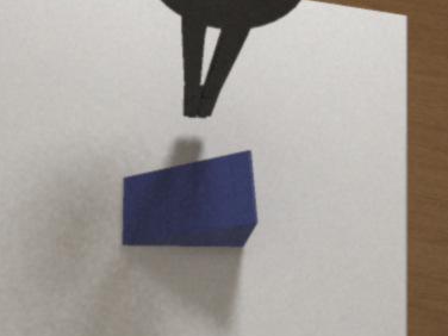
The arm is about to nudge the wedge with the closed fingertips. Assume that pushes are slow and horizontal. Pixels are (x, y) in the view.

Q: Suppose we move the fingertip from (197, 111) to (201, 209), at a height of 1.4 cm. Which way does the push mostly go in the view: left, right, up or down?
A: down

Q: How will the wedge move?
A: It slides along with almost no turn.
